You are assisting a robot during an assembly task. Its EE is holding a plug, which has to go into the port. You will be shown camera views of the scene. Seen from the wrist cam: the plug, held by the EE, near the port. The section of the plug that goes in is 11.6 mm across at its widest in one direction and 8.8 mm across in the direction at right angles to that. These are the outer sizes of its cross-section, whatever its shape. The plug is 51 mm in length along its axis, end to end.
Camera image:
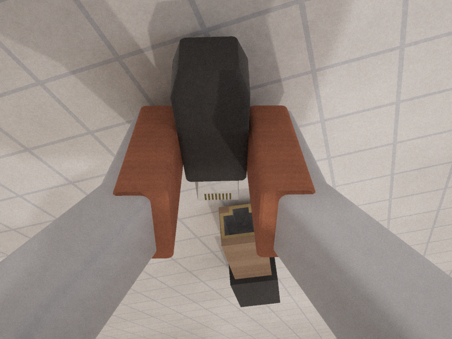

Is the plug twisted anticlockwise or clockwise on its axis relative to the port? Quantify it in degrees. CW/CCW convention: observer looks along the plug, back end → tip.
clockwise, 3°
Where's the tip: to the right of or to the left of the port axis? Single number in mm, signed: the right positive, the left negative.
-4
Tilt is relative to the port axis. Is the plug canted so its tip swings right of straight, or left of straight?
Left
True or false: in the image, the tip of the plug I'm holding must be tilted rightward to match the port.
True
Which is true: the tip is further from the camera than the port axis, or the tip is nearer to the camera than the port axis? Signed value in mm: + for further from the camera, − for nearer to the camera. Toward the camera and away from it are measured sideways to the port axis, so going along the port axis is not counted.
1
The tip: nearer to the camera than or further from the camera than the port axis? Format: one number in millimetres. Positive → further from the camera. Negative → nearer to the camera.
1
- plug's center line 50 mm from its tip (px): x=208, y=56
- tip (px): x=218, y=190
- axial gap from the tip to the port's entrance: 24 mm
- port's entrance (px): x=241, y=223
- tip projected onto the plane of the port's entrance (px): x=229, y=223
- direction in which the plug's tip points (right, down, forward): [0.02, 0.53, 0.85]
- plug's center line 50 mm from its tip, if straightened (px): x=175, y=61
